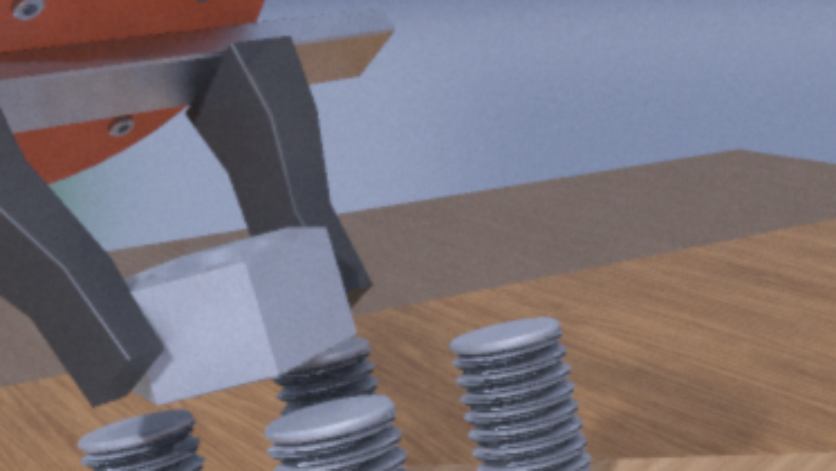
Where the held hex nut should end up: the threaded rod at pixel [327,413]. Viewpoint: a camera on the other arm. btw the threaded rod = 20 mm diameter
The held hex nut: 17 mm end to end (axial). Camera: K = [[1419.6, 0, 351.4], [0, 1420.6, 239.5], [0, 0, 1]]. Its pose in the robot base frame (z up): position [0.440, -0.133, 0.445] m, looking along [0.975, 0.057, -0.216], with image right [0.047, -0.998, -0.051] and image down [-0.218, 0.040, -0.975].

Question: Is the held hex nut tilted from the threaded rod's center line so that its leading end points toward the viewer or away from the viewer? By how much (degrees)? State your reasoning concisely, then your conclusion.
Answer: If it were straight, the held hex nut would be seen about 82° from end-on
It's seen about 80° from end-on
Its back end leans 82 - 80 = 2° toward the viewer, so its leading end points away from the viewer
Answer: away, 2 degrees

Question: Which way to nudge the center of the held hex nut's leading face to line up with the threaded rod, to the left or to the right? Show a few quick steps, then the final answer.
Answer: Leading end at (242, 364), threaded rod at (327, 413)
Gap along the axis ≈ 7.9 mm
Pushed straight on, it lands at (254, 414)
Its miss has a component of 71.4 px to the left
Scale that way ≈ 6.72 px/mm
Offset = 71.4 / 6.72 = 10.6 mm
Answer: right

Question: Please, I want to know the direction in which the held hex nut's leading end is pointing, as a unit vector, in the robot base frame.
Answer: [-0.08, -0.23, -0.97]

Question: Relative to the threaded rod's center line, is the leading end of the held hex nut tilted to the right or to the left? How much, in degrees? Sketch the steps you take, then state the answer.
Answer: Leading end at (242, 364)
10 mm back along its center line: (224, 302)
If it were straight, that would be at (227, 301)
The difference has a component of 3.6 px to the left
At about 6.58 px/mm, that's 3.6 / 6.58 = 0.5 mm
Its back end leans asin(0.5 / 10) = 3° that way, so its leading end points to the right
Answer: right, 3 degrees

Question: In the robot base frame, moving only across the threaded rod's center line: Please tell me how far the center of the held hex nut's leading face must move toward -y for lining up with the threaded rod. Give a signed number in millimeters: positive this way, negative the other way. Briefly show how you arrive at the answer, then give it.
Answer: Move to the right ≈ 10.6 mm, along [0.16, -0.97, 0.16]
Move away from the viewer ≈ -13.8 mm, along [0.98, 0.14, -0.16]
y: 10.6 × -0.97 + -13.8 × 0.14 = -12.2 mm
Answer: 12.2

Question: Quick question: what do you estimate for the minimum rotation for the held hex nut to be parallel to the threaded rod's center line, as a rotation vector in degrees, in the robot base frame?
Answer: [3, 3, -1]

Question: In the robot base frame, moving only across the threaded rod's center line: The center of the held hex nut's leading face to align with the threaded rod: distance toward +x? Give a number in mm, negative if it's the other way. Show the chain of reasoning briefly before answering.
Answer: Move to the right ≈ 10.6 mm, along [0.16, -0.97, 0.16]
Move away from the viewer ≈ -13.8 mm, along [0.98, 0.14, -0.16]
x: 10.6 × 0.16 + -13.8 × 0.98 = -11.8 mm
Answer: -11.8

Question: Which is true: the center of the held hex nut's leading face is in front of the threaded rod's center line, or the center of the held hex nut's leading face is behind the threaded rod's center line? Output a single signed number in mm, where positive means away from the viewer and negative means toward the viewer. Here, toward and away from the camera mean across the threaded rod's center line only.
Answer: 13.8

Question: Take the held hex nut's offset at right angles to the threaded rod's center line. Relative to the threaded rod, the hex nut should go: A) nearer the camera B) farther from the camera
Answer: A
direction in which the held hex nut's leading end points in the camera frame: [0.28, 0.95, 0.11]
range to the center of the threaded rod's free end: 20.7 cm
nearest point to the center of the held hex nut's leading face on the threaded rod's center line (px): (315, 360)
